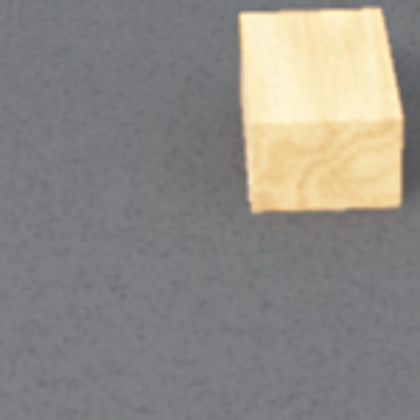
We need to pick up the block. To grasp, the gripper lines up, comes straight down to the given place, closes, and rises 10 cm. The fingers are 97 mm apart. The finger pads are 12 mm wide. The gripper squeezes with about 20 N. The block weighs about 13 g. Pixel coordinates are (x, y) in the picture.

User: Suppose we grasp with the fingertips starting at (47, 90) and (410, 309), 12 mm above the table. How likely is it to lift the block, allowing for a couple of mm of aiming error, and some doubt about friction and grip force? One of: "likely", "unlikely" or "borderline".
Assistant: unlikely
